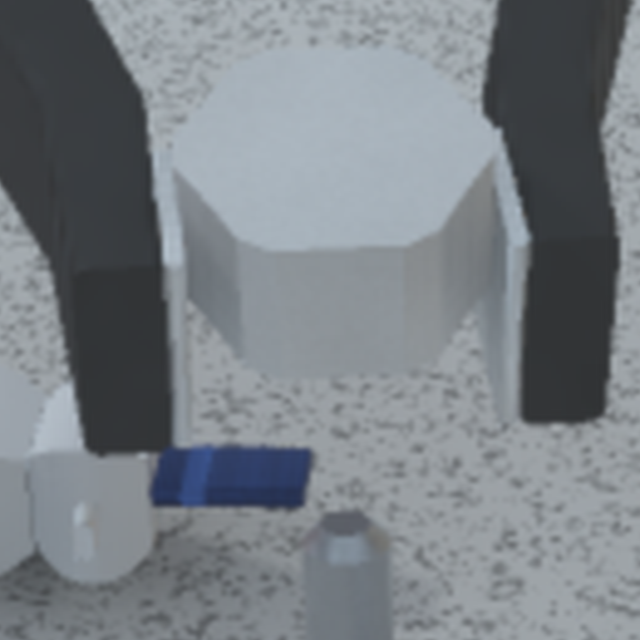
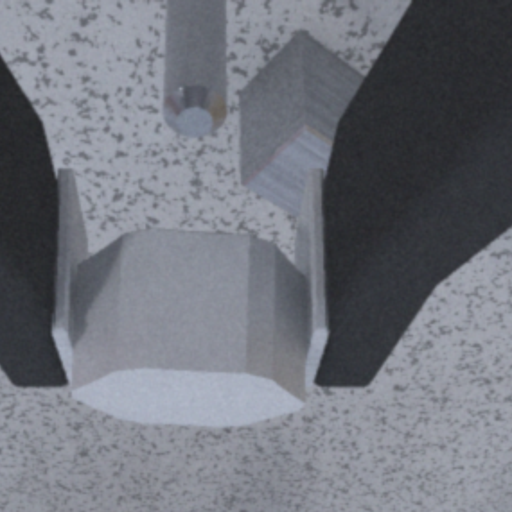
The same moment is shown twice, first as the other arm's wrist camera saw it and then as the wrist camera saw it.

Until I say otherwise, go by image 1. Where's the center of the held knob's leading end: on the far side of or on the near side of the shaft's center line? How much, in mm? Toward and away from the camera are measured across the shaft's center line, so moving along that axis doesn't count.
far side, 0.1 mm

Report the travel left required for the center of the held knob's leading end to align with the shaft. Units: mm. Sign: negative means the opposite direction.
0.0

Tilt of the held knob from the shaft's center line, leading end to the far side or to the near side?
far side

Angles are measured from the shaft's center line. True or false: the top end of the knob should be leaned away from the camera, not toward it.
True
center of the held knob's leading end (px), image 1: (337, 277)
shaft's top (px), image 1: (346, 523)
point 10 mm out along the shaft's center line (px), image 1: (342, 424)
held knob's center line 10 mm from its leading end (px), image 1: (334, 189)
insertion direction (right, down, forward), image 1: [0.02, 0.84, 0.54]
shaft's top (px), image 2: (194, 122)
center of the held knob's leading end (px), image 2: (192, 274)
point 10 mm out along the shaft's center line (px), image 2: (193, 182)
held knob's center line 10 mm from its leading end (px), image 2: (189, 359)
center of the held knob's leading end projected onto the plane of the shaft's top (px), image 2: (194, 121)
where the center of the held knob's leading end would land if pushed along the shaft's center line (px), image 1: (346, 522)

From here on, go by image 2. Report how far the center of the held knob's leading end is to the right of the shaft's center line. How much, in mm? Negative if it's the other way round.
0.0
